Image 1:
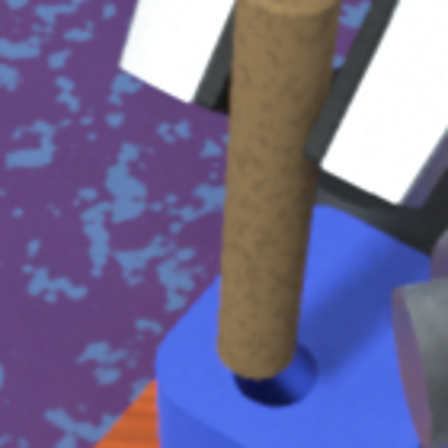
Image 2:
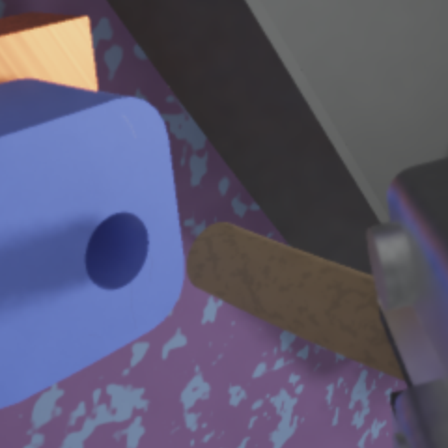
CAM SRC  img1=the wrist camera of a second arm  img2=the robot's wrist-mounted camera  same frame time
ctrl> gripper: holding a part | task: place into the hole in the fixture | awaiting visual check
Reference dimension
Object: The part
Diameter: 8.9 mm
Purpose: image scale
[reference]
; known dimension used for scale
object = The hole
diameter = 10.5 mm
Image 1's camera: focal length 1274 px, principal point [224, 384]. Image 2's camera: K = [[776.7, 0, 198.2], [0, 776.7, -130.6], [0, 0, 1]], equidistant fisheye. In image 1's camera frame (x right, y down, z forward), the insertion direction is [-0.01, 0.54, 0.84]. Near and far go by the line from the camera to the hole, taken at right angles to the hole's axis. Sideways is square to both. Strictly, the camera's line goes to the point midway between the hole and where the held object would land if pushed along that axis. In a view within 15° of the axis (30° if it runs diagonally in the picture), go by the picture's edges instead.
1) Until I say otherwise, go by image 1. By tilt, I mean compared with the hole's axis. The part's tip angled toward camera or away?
toward

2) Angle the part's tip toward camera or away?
away

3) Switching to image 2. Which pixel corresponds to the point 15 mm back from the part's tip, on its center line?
[306, 295]

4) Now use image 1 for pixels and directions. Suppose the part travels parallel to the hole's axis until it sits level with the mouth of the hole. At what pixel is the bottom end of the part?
[252, 402]

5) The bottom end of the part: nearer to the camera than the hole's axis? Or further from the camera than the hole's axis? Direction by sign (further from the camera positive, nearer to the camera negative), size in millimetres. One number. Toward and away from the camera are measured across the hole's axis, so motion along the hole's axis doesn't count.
-4.8

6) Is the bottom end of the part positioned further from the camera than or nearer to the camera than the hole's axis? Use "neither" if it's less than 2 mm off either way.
nearer

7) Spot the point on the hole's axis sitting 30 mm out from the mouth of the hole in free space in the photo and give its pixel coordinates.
[289, 208]

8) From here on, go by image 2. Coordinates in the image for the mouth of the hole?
[118, 251]

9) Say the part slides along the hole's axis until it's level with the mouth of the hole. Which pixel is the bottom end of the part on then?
[148, 234]

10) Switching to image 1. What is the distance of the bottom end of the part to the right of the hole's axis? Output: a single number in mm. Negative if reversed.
-2.4

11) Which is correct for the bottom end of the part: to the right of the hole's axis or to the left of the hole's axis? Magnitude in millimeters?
2.4 mm left

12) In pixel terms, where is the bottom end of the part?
[255, 350]

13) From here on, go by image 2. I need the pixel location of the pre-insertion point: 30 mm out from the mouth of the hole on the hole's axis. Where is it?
[317, 319]

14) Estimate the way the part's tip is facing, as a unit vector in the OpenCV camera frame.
[-0.66, 0.04, 0.75]

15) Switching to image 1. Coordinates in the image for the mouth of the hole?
[274, 370]

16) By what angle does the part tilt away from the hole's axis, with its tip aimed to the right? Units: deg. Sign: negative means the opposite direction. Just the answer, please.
-1

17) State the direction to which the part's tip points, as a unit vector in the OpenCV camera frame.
[-0.04, 0.63, 0.78]

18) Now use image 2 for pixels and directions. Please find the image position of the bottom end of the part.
[211, 255]

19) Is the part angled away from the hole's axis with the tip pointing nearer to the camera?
no

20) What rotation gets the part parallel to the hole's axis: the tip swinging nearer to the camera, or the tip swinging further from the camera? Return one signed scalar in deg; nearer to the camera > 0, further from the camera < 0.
3

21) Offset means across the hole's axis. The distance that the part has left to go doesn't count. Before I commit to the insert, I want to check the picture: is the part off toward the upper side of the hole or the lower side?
It's off toward the upper side in the picture.
